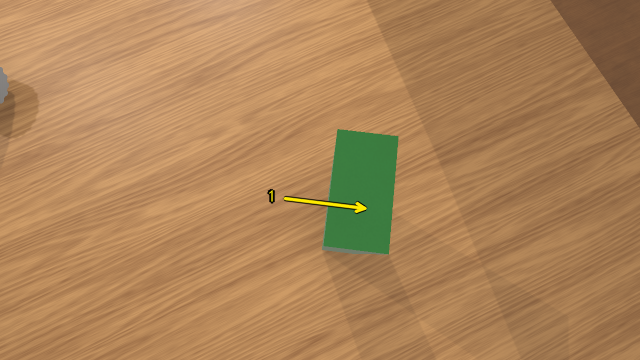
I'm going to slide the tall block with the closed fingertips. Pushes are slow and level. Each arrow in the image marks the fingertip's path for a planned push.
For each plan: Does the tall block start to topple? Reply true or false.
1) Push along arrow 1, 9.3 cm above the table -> true
